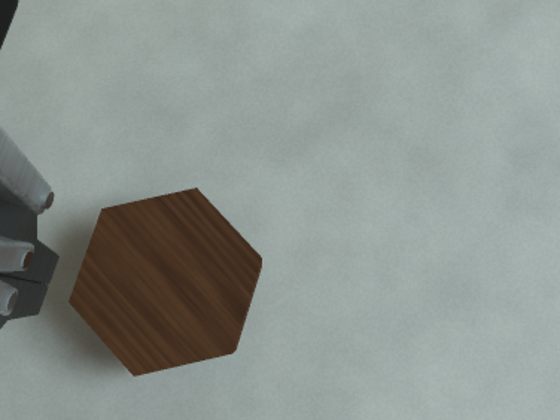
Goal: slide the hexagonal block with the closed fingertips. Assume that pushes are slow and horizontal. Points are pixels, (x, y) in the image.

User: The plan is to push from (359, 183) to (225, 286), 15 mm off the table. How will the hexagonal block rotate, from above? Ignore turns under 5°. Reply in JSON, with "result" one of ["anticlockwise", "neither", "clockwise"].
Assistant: {"result": "clockwise"}
